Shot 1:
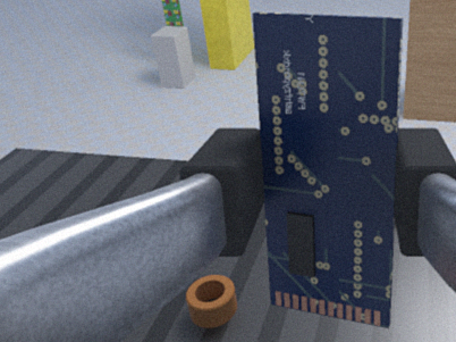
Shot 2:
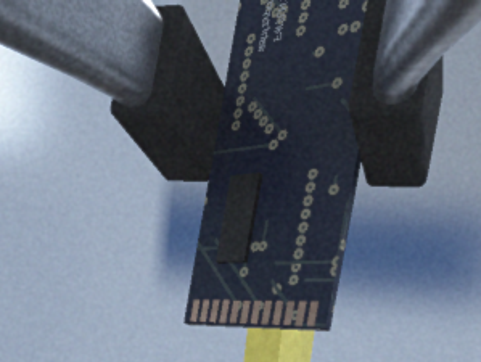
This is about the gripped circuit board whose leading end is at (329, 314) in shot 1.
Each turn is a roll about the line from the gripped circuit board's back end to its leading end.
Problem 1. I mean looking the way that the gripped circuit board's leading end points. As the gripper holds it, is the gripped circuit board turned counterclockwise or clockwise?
Clockwise
